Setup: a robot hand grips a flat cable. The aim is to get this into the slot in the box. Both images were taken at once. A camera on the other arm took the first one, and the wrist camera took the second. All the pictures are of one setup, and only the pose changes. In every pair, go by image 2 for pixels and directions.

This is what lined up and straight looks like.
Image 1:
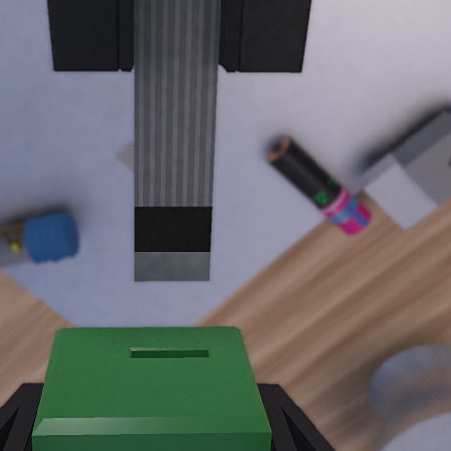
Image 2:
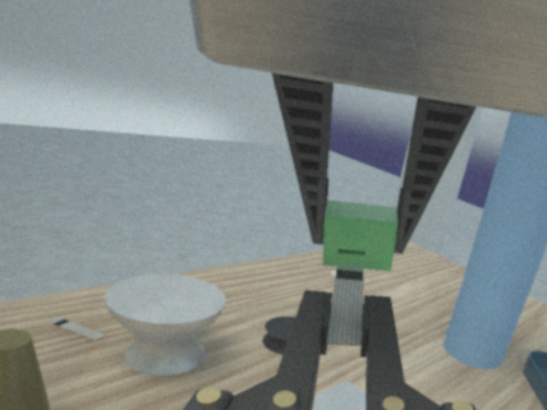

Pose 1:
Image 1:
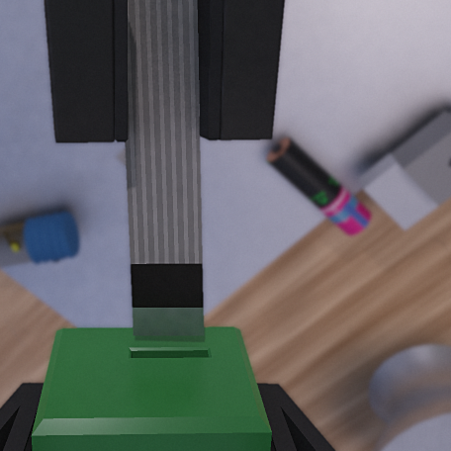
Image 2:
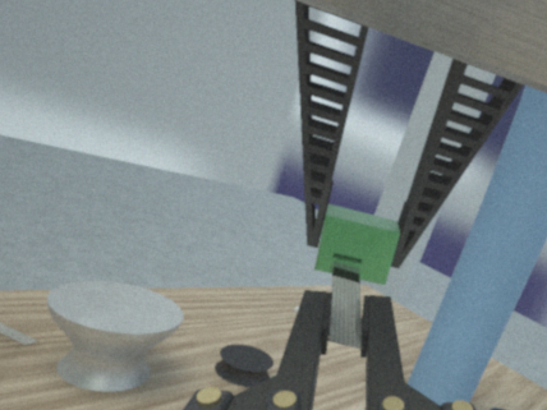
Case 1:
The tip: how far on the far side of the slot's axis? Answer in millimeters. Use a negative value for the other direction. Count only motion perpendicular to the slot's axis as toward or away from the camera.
2

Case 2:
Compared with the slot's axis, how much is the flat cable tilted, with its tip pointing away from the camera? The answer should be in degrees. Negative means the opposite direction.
-7

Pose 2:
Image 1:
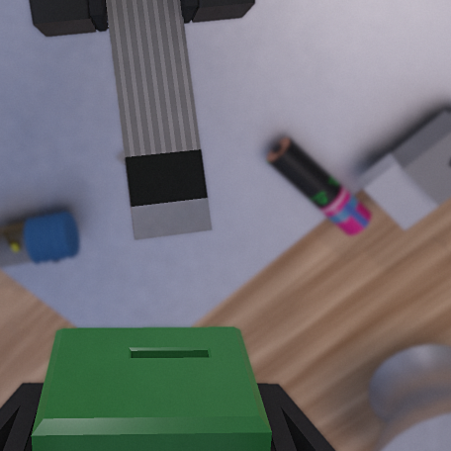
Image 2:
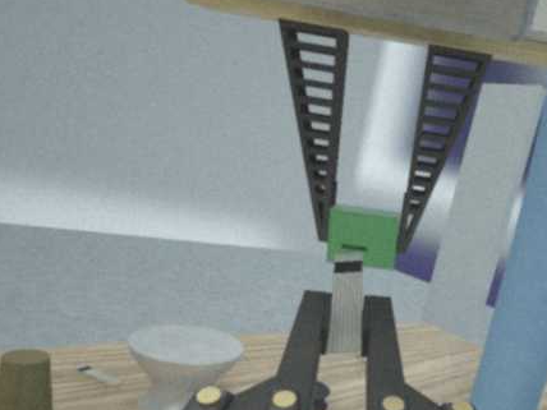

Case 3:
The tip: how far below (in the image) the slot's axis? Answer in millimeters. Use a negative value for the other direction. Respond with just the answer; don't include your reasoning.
-1

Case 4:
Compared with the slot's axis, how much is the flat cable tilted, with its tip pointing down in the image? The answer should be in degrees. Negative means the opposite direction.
-23

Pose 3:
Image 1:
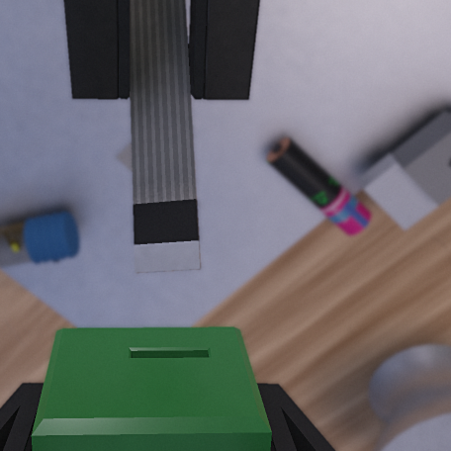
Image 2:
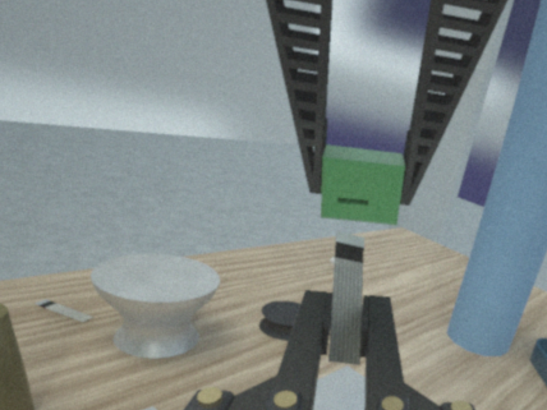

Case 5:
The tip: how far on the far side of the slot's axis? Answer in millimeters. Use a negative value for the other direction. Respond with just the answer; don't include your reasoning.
9

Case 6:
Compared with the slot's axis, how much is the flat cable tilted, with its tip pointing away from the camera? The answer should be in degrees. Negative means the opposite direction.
-31
